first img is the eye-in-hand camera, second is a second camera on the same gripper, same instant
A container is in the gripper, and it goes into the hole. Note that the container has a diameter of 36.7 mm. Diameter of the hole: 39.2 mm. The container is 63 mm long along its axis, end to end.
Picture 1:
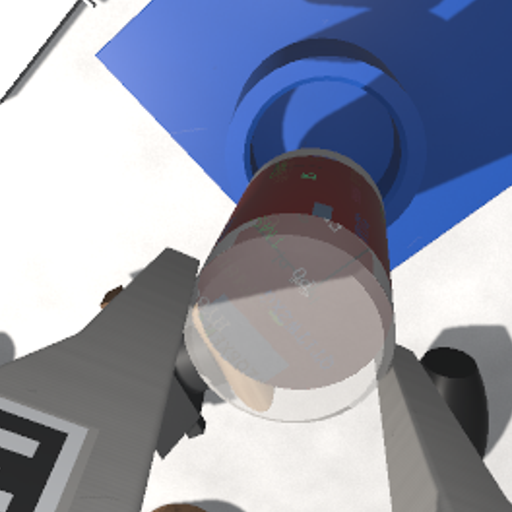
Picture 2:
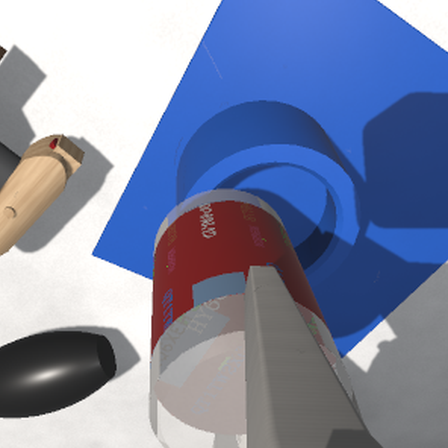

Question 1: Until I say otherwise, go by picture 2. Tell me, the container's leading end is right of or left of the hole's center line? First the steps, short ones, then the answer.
Leading end at (220, 249), hole at (267, 232)
Gap along the axis ≈ 5.6 mm
Pushed straight in, it lands at (218, 238)
Its miss has a component of 49.3 px left
Scale that way ≈ 3.55 px/mm
Offset = 49.3 / 3.55 = 13.9 mm
Answer: Left
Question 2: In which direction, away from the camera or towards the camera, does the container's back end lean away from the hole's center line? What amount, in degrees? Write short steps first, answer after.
If it were straight, the container would be seen about 35° from end-on
It's seen about 29° from end-on
Its back end leans 35 - 29 = 6° towards the camera, so its leading end points away from the camera
Answer: Towards, 6 deg
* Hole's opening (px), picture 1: (325, 158)
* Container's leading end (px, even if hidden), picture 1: (312, 216)
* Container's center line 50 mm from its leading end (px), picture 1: (293, 304)
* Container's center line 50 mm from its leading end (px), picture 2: (242, 369)
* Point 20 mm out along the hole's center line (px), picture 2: (278, 275)
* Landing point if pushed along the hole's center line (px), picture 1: (312, 207)
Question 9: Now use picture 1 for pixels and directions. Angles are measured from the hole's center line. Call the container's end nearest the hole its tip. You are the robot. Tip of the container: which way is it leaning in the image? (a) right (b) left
a
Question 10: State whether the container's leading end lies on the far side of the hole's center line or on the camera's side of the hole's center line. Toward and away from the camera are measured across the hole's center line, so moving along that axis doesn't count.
Far side
